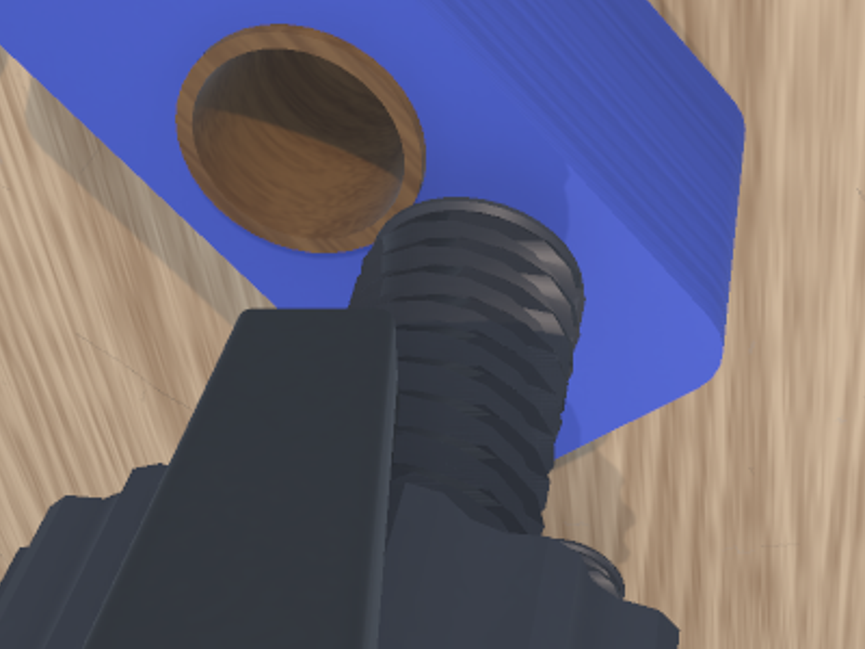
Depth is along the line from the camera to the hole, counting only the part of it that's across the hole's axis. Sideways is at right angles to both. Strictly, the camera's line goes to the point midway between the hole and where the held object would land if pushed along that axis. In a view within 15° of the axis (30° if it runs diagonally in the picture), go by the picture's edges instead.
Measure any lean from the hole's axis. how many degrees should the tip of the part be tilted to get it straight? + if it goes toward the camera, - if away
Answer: -6°
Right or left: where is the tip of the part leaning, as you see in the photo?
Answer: left
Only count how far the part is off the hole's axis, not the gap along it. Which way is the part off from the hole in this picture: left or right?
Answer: right
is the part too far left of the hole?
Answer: no
